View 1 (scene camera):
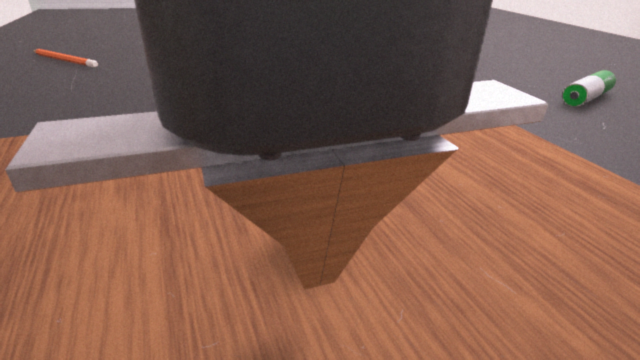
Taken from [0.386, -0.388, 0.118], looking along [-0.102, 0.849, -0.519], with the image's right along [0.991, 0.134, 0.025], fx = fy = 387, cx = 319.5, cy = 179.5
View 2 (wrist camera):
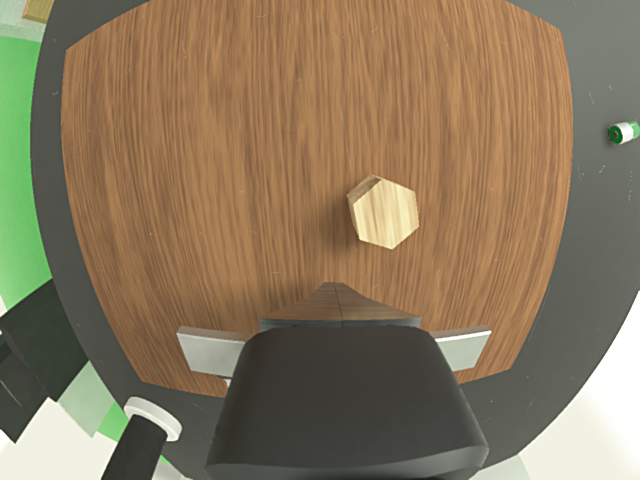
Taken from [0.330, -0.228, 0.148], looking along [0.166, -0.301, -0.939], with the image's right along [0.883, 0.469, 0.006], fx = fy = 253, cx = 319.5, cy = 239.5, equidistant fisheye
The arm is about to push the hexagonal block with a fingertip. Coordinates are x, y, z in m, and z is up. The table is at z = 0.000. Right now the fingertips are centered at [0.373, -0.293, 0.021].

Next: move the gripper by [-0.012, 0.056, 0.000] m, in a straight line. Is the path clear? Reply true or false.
false

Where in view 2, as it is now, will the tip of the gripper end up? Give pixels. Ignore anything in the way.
[366, 195]
